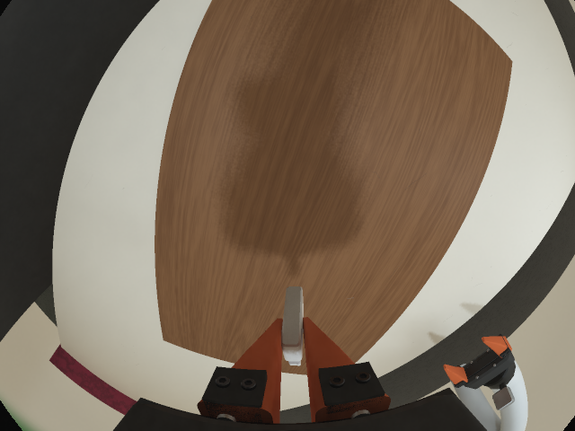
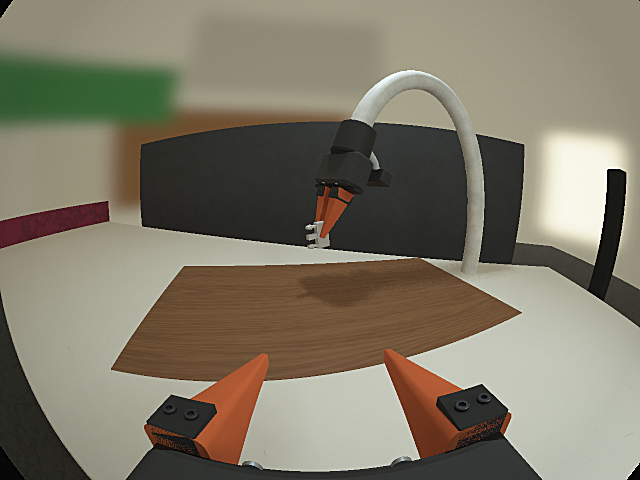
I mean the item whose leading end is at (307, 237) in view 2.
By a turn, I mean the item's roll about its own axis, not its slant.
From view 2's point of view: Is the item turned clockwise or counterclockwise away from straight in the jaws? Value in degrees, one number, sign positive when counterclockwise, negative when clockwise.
4.7
